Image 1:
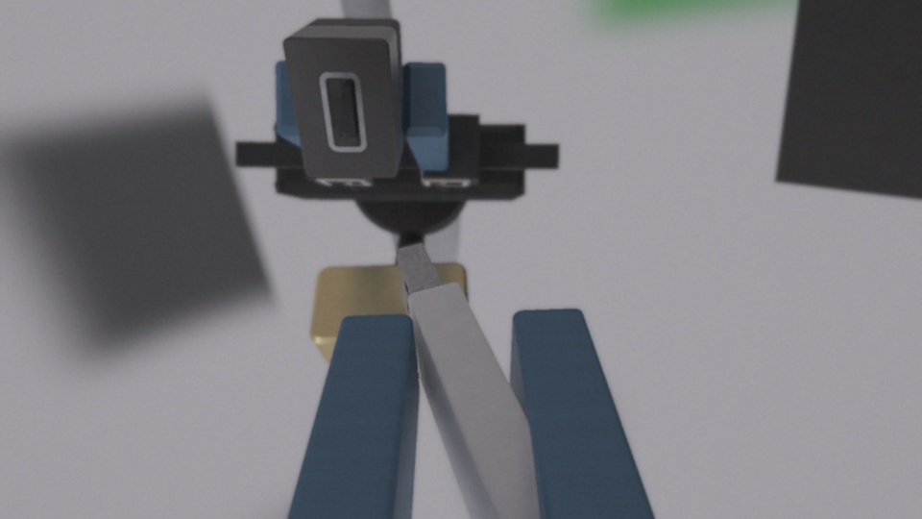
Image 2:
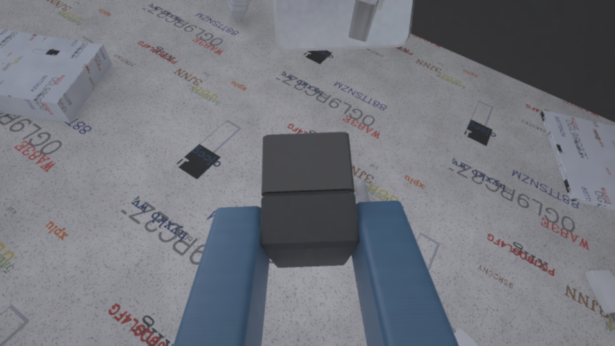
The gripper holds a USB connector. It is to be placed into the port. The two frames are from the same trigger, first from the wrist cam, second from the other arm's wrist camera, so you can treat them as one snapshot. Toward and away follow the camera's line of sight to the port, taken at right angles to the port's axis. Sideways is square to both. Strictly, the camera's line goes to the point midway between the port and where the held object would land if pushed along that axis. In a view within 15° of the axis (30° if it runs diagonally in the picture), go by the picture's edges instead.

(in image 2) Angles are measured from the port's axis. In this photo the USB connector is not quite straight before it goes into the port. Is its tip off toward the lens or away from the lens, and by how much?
Away from the lens, 8.0°

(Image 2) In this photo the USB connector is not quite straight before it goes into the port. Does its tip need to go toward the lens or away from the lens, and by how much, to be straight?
Toward the lens, 8.0°

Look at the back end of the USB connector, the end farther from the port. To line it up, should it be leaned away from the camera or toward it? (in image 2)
Away

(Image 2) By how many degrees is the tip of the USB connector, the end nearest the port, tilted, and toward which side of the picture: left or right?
20.9° to the left

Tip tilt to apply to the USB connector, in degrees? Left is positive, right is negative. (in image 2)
-20.9°

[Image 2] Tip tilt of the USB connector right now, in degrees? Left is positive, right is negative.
+20.9°

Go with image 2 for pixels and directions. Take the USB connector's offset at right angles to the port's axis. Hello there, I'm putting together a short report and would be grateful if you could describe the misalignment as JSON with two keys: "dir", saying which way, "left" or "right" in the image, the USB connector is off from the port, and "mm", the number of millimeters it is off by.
{"dir": "right", "mm": 15}

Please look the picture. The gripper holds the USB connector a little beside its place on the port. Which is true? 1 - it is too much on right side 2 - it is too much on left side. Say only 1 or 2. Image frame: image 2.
1

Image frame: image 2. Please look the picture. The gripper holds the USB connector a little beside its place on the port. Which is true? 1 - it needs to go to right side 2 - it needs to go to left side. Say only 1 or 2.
2

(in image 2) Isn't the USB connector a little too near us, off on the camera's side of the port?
Yes
